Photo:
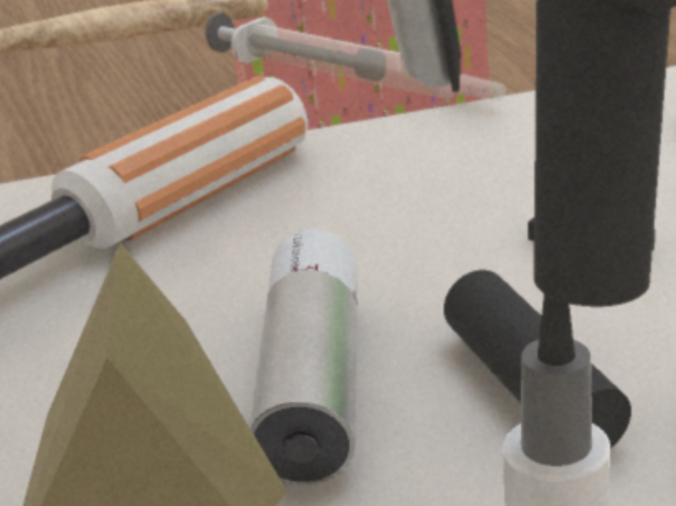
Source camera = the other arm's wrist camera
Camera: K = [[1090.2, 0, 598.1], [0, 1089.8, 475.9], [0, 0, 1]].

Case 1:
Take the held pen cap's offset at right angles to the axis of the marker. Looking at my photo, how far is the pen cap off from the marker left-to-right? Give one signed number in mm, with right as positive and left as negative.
+4.8 mm
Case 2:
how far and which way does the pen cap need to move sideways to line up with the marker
4.8 mm left
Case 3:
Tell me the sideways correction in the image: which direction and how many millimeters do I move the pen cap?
Left, 4.8 mm
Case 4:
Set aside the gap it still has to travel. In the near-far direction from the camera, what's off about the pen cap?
It's too near the camera.
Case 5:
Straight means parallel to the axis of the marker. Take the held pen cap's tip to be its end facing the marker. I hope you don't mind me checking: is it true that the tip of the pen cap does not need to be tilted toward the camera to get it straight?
Yes
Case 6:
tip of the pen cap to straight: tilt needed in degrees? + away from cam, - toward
+4.6°
